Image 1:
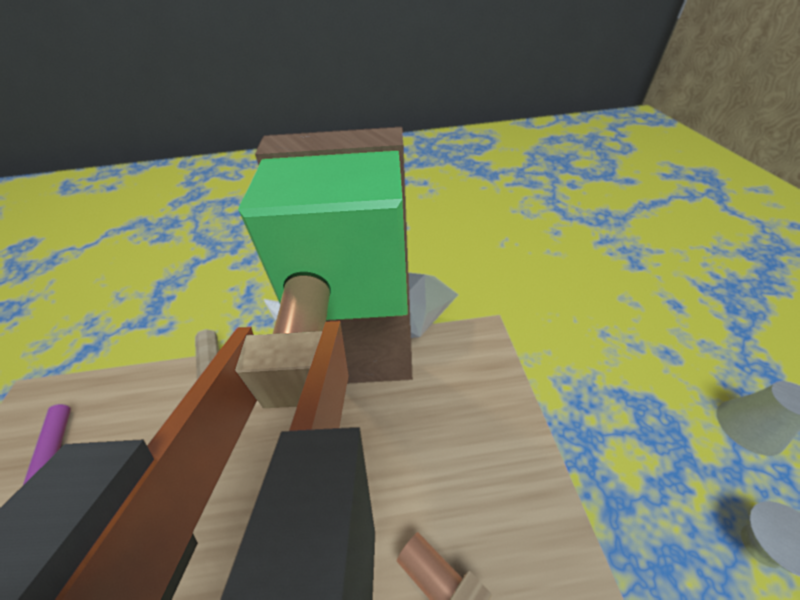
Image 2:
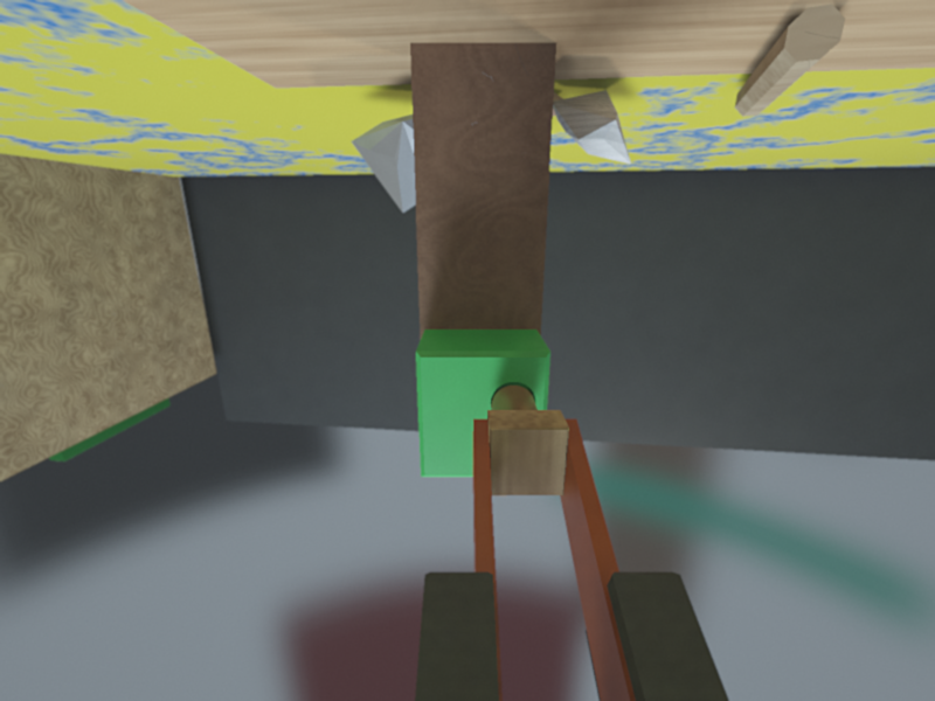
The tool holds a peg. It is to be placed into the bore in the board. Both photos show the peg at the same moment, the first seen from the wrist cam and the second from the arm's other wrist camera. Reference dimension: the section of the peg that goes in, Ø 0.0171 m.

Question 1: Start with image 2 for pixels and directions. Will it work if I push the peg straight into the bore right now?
Yes. It's lined up and straight, so guide it straight in.

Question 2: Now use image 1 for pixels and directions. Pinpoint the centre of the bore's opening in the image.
(307, 288)

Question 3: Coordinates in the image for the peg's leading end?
(307, 292)

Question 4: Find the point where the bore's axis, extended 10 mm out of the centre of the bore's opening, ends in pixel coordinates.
(303, 307)

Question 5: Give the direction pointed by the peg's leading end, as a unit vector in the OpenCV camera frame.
[-0.04, -0.73, 0.68]

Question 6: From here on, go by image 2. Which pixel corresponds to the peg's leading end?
(512, 405)

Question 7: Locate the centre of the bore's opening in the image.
(513, 402)

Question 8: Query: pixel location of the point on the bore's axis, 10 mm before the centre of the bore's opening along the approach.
(515, 413)

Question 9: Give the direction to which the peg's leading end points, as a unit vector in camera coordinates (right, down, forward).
[0.00, -0.30, 0.96]

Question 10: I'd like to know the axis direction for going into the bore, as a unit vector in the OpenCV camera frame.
[0.00, -0.30, 0.96]

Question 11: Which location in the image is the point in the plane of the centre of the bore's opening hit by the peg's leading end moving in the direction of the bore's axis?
(512, 403)

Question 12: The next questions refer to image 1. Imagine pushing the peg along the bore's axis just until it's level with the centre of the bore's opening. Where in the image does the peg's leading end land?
(308, 288)
